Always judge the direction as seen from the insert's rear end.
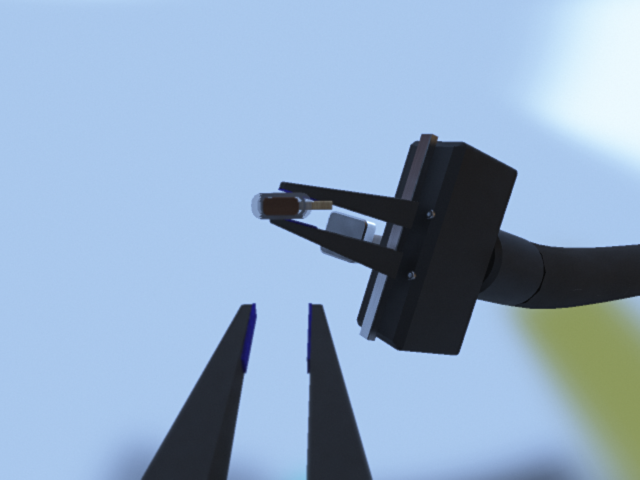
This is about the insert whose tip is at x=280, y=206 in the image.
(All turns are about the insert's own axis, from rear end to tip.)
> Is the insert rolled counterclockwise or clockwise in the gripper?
clockwise
